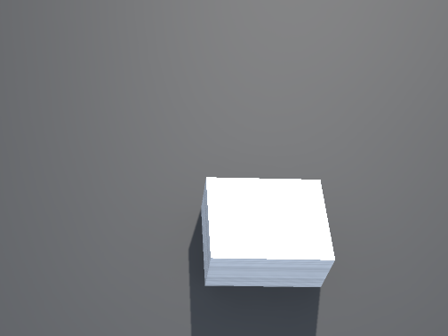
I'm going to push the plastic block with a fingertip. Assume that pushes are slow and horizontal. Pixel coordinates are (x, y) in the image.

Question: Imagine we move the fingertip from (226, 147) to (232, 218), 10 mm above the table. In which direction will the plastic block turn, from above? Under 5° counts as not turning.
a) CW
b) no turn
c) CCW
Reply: c
